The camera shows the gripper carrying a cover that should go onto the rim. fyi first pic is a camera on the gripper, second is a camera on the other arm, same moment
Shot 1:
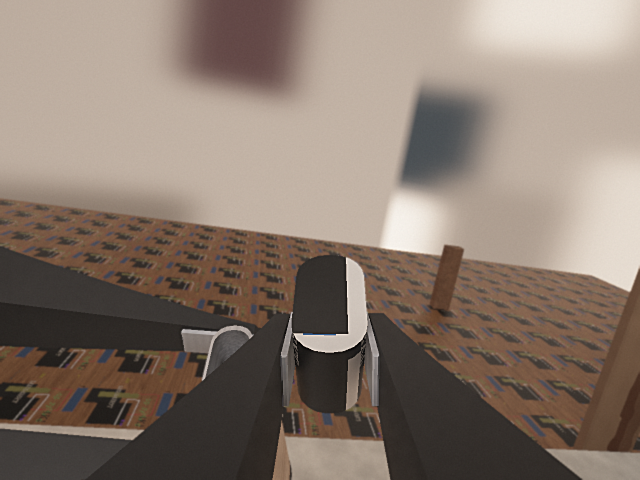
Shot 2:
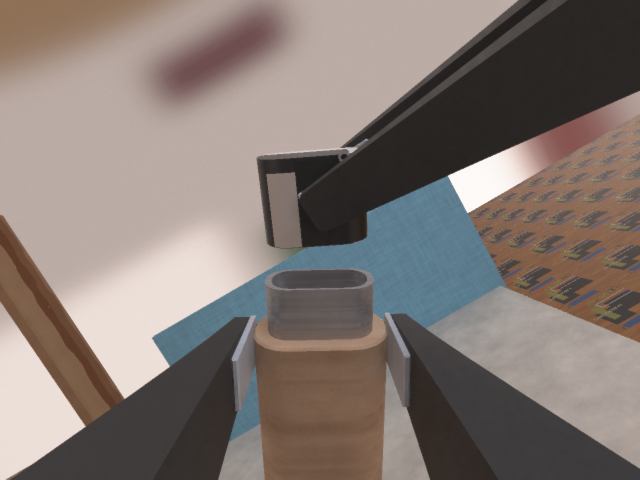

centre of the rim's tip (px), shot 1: (227, 364)
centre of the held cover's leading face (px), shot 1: (329, 360)
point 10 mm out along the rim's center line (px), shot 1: (221, 345)
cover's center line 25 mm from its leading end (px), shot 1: (329, 304)
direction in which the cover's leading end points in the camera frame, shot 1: [0.02, 0.77, 0.63]
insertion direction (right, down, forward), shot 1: [0.02, 0.74, 0.68]
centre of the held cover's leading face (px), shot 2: (317, 237)
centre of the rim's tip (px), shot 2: (319, 278)
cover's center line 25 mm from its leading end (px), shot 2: (310, 161)
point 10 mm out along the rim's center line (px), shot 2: (318, 242)
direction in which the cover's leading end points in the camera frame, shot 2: [0.08, 0.95, 0.31]
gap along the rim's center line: 1.1 mm
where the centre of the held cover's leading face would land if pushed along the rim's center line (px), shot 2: (317, 240)
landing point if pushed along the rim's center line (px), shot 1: (329, 362)

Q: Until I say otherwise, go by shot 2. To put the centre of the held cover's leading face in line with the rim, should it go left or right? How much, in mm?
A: right, 0.4 mm

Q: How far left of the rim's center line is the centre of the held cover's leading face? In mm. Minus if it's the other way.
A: +0.4

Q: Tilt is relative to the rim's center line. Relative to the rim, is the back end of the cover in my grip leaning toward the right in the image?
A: No

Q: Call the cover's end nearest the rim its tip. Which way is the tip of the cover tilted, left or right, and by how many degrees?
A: Right, 3.3 degrees

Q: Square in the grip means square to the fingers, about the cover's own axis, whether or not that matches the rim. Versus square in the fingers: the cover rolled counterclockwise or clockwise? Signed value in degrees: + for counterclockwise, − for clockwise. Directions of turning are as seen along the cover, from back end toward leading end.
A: -1.2

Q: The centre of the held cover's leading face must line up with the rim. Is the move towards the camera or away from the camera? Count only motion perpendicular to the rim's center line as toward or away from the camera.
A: towards

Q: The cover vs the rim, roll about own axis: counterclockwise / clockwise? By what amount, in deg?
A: clockwise, 1.2 degrees

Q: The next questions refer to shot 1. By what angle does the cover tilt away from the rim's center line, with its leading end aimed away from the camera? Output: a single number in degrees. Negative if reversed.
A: -3.2
